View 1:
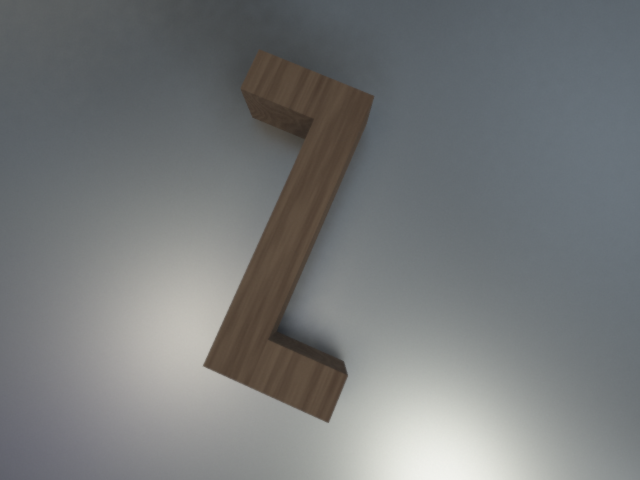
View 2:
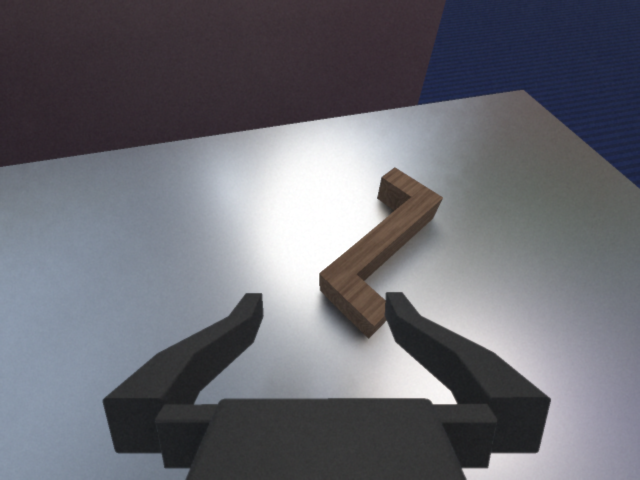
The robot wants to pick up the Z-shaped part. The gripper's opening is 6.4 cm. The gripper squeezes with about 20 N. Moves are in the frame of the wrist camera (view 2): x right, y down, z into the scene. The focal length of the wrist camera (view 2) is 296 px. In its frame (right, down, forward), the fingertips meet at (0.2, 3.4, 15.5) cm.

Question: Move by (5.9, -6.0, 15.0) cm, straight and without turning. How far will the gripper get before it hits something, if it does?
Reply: About 11.6 cm
